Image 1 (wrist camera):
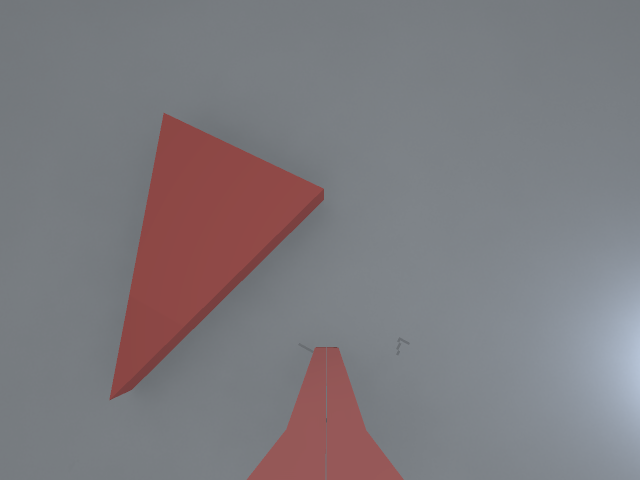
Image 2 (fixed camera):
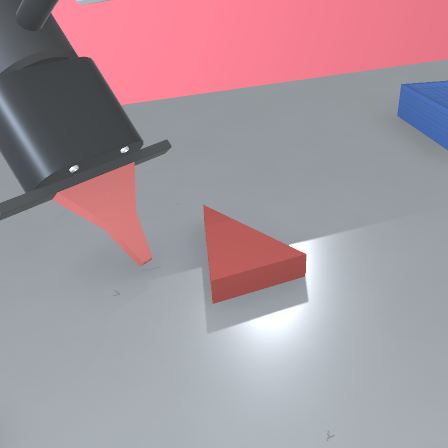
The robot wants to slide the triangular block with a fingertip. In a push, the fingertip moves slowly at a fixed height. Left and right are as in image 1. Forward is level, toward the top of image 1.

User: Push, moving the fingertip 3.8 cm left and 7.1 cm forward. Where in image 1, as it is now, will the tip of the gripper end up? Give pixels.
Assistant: (210, 130)

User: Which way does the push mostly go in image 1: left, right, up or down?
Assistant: up

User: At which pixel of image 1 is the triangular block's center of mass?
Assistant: (206, 233)

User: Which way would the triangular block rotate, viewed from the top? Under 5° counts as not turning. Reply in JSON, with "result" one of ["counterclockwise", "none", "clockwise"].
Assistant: {"result": "counterclockwise"}

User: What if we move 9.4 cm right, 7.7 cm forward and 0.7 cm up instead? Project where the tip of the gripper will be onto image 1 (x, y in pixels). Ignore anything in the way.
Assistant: (628, 98)

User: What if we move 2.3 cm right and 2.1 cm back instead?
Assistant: (402, 423)
